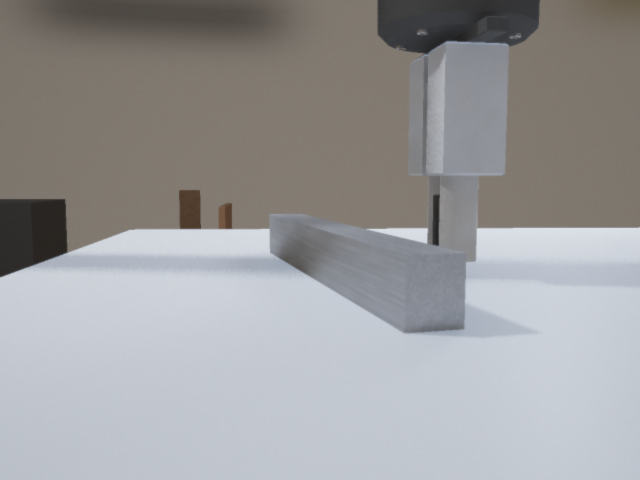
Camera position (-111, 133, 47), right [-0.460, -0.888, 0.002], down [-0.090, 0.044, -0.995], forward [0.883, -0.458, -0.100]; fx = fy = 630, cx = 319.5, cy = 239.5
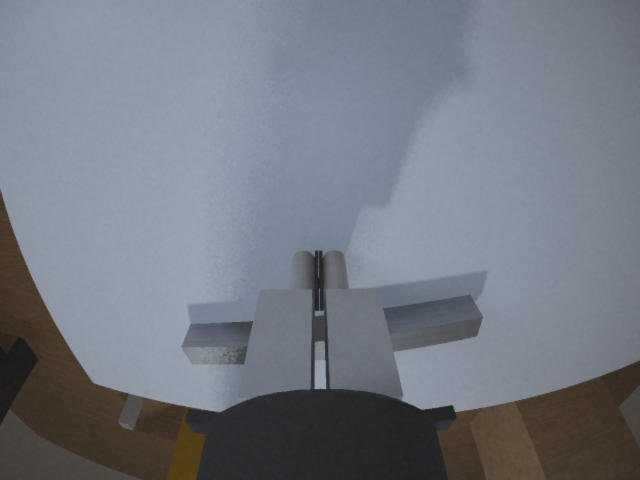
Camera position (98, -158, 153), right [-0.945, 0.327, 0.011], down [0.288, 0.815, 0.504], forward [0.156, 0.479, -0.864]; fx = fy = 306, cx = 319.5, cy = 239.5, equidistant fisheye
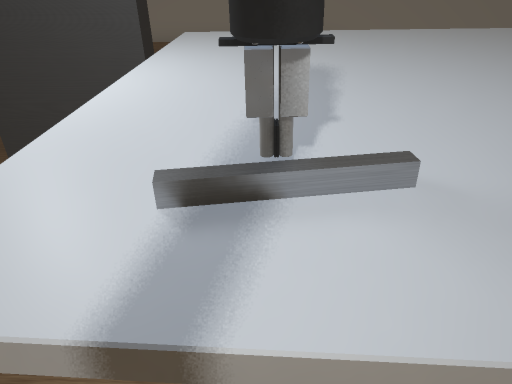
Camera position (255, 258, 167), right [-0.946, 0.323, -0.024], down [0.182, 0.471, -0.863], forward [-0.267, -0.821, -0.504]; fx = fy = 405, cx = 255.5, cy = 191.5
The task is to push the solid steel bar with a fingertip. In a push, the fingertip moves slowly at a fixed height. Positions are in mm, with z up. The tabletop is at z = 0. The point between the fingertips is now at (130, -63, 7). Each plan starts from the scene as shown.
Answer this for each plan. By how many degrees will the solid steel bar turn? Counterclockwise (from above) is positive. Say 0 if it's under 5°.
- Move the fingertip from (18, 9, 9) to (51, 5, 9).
0
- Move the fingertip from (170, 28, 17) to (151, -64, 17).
-36
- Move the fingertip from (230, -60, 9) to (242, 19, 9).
27
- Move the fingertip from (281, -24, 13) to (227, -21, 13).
0
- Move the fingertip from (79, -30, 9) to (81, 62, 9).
-32
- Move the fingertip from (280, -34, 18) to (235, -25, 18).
0
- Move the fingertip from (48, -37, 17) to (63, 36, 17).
-19
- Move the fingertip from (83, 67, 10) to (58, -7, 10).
17
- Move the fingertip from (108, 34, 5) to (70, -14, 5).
20
